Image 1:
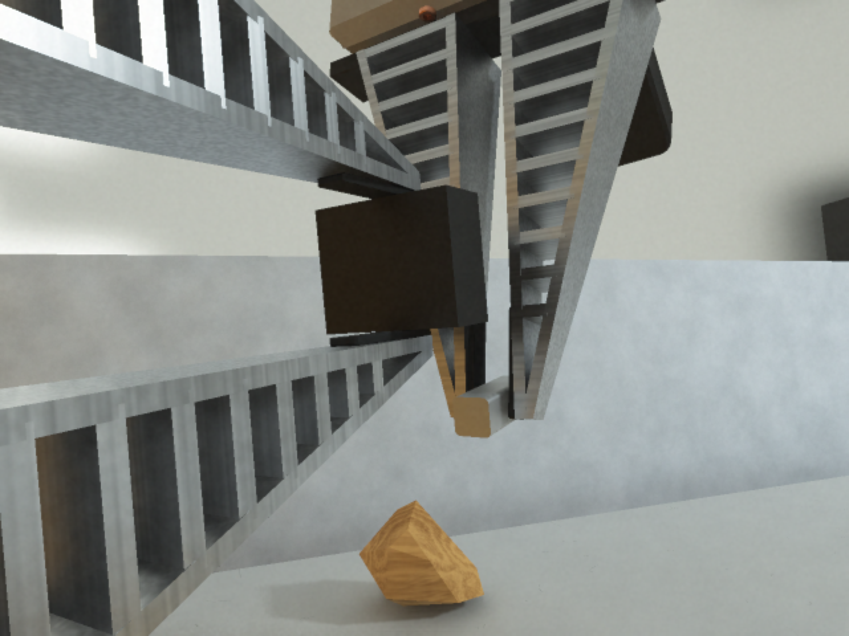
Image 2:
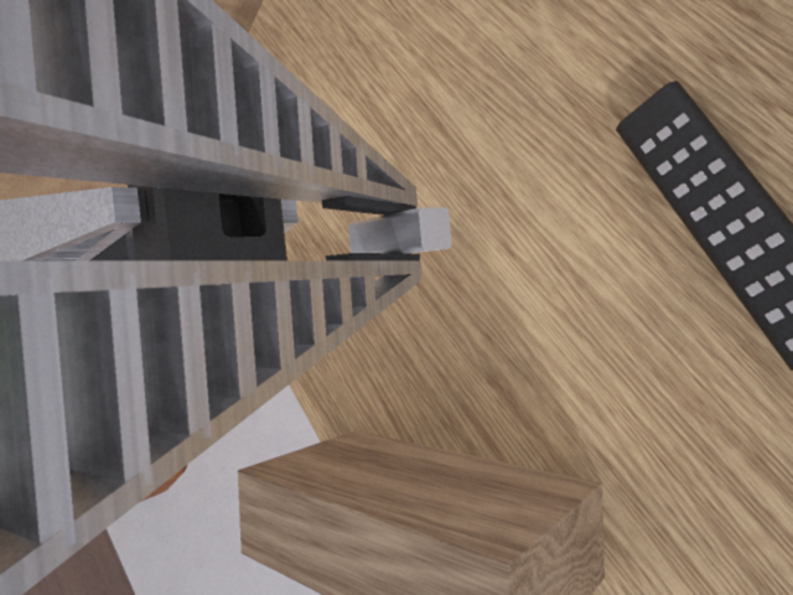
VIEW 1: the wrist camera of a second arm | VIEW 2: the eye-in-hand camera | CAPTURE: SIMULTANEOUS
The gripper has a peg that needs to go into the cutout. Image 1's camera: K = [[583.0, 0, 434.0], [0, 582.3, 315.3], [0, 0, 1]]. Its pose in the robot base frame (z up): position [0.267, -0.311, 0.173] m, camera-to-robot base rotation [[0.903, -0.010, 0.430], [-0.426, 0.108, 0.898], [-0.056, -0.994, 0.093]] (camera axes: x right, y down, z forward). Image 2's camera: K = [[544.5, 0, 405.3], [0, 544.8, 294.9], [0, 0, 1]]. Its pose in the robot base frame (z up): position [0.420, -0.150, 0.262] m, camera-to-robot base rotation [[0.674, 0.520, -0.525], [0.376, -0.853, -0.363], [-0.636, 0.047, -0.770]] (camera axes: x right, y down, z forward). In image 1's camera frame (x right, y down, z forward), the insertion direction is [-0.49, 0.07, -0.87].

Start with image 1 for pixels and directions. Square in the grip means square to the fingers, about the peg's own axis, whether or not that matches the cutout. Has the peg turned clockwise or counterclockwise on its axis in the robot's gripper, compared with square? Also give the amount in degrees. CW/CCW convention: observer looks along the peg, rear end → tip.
counterclockwise, 2°

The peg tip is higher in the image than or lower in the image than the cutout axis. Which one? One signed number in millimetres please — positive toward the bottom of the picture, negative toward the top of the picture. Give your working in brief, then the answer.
Tip at [471, 417], cutout at [434, 279]
Gap along the axis ≈ 0.4 mm
Pushed straight in, it lands at [470, 417]
Its miss has a component of 143.1 px toward the bottom of the picture
Scale that way ≈ 4.34 px/mm
Offset = 143.1 / 4.34 = 33.0 mm
So: 33.0

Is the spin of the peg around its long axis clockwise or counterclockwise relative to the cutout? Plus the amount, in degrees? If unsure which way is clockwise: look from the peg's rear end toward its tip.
counterclockwise, 1°

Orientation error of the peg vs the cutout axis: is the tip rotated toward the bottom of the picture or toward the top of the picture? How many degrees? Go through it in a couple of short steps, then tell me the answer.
Tip at [471, 417]
20 mm back along its center line: [506, 397]
If it were straight, that would be at [504, 400]
The difference has a component of 2.0 px toward the top of the picture
At about 3.89 px/mm, that's 2.0 / 3.89 = 0.5 mm
Its rear end leans asin(0.5 / 20) = 1° that way, so its tip points toward the bottom of the picture
So: down, 1°

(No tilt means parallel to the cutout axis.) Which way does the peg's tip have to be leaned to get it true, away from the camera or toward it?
Toward

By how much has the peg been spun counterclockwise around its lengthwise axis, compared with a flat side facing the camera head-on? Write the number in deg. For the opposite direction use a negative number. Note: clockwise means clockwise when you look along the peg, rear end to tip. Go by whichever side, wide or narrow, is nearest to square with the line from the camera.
28
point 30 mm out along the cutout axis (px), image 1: [487, 277]
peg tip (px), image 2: [364, 239]
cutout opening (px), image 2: [243, 213]
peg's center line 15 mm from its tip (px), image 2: [403, 233]
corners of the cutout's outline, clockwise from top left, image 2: [217, 188], [262, 190], [267, 236], [222, 237]
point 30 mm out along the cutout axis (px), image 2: [323, 185]
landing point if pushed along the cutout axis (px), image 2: [363, 240]

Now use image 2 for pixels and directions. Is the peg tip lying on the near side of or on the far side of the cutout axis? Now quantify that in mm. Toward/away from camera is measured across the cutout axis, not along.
far side, 30.4 mm

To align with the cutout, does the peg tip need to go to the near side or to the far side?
near side
